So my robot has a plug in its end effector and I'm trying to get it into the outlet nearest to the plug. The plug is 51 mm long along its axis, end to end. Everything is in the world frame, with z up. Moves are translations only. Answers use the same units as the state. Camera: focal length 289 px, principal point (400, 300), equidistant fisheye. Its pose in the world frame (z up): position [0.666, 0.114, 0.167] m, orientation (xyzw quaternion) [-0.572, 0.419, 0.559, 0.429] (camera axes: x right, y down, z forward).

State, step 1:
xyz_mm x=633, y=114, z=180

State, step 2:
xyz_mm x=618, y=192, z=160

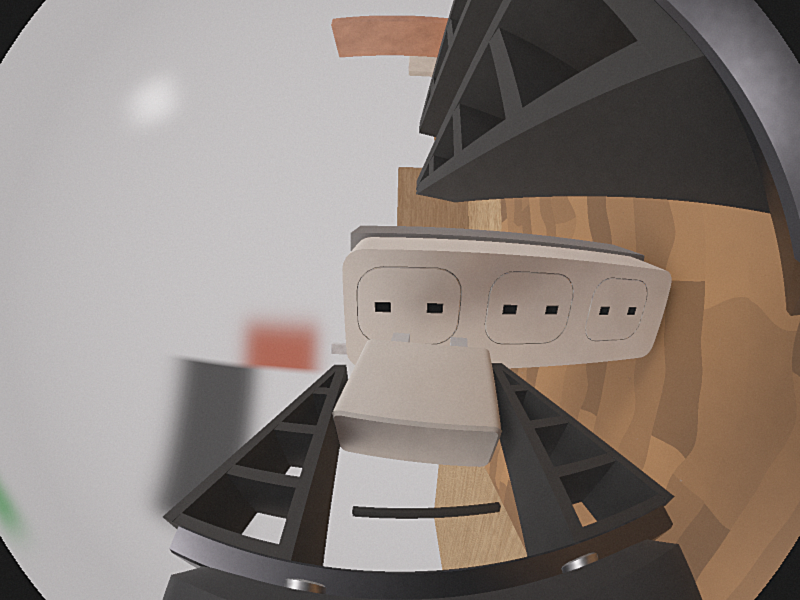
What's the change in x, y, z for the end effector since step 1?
x=-15, y=78, z=-20
